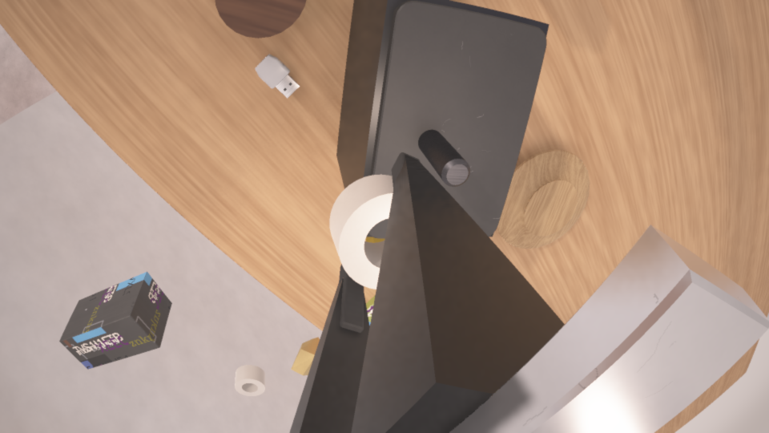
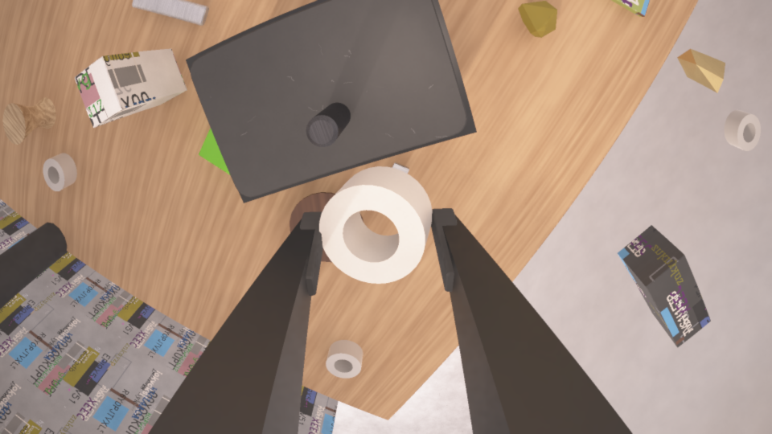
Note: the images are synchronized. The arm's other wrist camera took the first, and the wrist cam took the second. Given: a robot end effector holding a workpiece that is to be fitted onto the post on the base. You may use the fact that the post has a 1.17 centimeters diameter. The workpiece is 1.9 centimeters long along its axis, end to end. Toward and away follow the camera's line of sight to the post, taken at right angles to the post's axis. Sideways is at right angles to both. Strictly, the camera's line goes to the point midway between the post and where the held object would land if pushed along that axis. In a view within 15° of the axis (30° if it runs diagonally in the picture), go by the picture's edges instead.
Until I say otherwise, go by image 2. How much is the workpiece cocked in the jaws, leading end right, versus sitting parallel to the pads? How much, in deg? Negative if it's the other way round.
14
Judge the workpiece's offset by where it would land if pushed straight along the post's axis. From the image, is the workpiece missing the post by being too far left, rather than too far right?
No
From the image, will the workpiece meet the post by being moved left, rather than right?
Yes
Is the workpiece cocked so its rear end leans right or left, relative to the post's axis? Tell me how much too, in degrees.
Left, 9°
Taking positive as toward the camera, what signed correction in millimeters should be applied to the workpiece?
+14.2 mm
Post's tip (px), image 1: [457, 174]
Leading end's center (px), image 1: [376, 220]
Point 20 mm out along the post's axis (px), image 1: [478, 200]
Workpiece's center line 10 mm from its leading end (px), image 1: [384, 231]
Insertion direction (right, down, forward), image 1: [-0.20, -0.51, 0.84]
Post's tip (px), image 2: [321, 132]
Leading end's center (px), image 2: [384, 212]
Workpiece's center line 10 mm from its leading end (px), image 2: [377, 224]
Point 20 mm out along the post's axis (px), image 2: [308, 145]
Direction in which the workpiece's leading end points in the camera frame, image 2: [0.21, -0.39, 0.90]
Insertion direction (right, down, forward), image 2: [0.05, -0.40, 0.92]
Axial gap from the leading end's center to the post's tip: 10.8 mm
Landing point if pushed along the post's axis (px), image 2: [386, 200]
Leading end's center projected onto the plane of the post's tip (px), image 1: [371, 204]
